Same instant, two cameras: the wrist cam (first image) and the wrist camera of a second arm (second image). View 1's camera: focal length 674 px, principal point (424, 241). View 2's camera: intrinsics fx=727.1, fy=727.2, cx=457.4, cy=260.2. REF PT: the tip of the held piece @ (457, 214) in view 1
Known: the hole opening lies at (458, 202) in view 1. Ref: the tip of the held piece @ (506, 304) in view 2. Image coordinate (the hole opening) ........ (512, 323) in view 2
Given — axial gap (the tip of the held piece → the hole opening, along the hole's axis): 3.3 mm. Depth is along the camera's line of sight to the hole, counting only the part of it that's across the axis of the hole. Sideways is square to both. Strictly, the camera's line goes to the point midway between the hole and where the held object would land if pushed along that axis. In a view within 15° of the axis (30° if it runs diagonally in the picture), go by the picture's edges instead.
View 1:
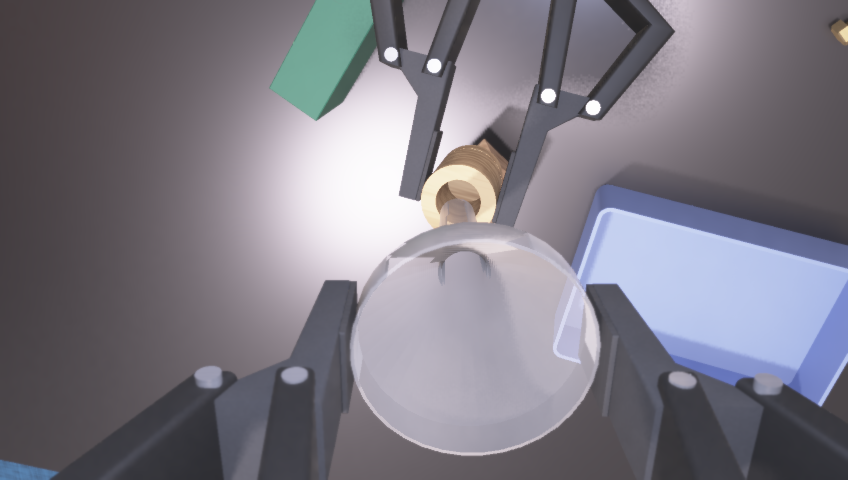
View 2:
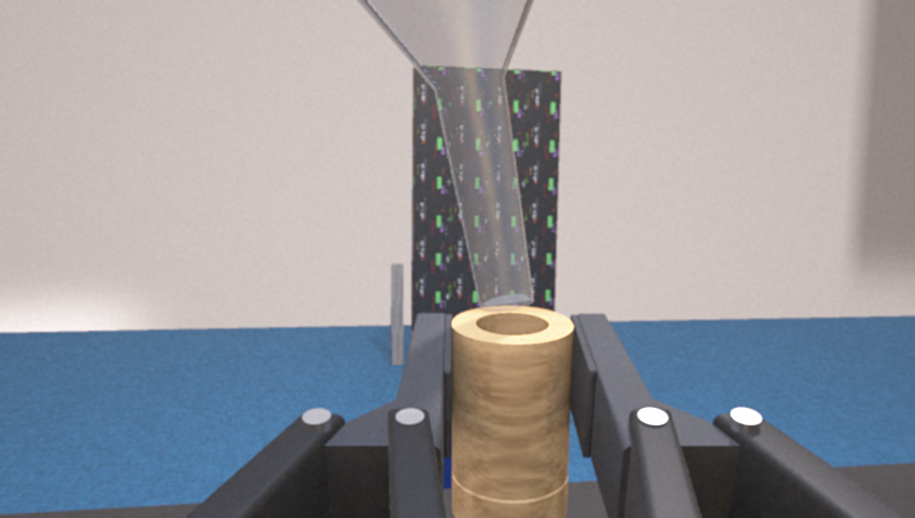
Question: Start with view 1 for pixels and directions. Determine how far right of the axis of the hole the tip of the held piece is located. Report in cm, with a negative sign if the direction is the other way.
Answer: 0.16
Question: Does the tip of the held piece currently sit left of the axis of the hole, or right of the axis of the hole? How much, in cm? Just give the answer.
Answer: 0.16 cm right
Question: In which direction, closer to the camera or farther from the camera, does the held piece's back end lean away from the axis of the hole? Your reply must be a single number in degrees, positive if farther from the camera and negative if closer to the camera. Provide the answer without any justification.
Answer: 1
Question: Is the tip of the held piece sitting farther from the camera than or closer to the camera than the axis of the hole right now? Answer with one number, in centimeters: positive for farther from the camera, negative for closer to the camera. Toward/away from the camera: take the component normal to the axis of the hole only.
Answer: 0.33
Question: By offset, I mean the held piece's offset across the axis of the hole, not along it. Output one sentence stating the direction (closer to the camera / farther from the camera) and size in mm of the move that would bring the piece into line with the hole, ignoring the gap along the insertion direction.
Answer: Move it 3.3 mm closer to the camera.
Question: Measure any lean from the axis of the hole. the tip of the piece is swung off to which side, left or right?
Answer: left
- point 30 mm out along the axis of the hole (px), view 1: (446, 225)
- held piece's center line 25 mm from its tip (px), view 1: (460, 241)
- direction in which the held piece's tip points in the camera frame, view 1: [0.00, -0.37, 0.93]
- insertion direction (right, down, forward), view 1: [0.16, -0.29, 0.94]
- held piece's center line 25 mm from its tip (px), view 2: (487, 192)
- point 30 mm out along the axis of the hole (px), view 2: (514, 185)
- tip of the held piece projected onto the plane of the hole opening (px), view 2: (506, 318)
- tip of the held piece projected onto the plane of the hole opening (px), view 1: (458, 212)
